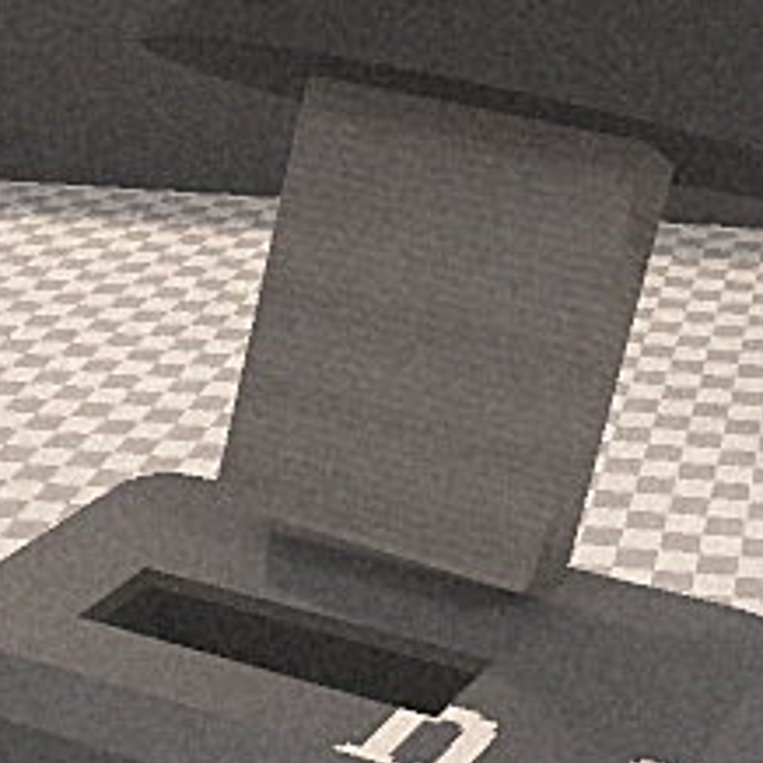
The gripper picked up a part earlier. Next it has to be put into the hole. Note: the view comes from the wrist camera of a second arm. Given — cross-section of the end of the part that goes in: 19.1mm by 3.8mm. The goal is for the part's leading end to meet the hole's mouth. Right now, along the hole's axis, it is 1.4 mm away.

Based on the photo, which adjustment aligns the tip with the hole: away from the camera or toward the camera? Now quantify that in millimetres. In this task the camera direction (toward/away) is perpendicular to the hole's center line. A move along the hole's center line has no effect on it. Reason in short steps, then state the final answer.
Tip at (383, 549), hole at (282, 638)
Gap along the axis ≈ 1.4 mm
Pushed straight in, it lands at (385, 572)
Its miss has a component of 55.8 px away from the camera
Scale that way ≈ 10.1 px/mm
Offset = 55.8 / 10.1 = 5.5 mm
Answer: Toward, 5.5 mm

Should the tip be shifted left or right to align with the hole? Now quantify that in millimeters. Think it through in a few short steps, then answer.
Tip at (383, 549), hole at (282, 638)
Gap along the axis ≈ 1.4 mm
Pushed straight in, it lands at (385, 572)
Its miss has a component of 110.7 px right
Scale that way ≈ 19.95 px/mm
Offset = 110.7 / 19.95 = 5.5 mm
Answer: Left, 5.5 mm

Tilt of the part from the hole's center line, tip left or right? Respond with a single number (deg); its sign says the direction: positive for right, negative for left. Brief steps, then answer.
Tip at (383, 549)
20 mm back along its center line: (479, 157)
If it were straight, that would be at (344, 150)
The difference has a component of 146.4 px right
At about 21.29 px/mm, that's 146.4 / 21.29 = 6.9 mm
Its tail end leans asin(6.9 / 20) = 20° that way, so its tip points left
Answer: -20

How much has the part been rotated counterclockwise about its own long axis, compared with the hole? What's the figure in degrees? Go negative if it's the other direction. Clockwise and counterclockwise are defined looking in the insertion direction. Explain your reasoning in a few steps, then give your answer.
Across its tip, its midline runs from (240, 506) to (536, 595)
Matched to the hole, that would run from (238, 505) to (537, 596)
So it's rolled about 1° clockwise
Answer: -1

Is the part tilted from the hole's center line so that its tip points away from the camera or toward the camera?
Toward

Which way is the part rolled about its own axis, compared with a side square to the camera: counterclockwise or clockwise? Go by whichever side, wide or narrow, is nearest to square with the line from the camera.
Clockwise

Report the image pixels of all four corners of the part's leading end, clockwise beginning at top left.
(221, 502), (259, 509), (550, 597), (520, 593)

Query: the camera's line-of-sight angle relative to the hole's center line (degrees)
59°

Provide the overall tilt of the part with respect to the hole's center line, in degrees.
32°
